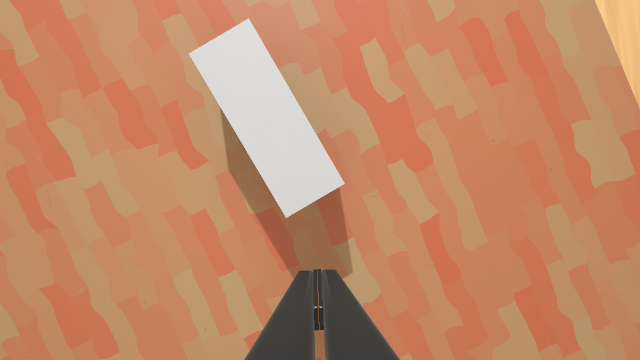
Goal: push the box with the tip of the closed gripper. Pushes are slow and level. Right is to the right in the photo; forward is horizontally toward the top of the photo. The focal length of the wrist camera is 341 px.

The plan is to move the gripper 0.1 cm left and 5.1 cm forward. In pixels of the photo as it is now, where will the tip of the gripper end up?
[316, 163]

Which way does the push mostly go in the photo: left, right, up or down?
up

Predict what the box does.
It slides, and turns counterclockwise by about 5° (seen from above).

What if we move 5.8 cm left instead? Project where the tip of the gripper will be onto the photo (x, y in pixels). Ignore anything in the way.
[185, 279]
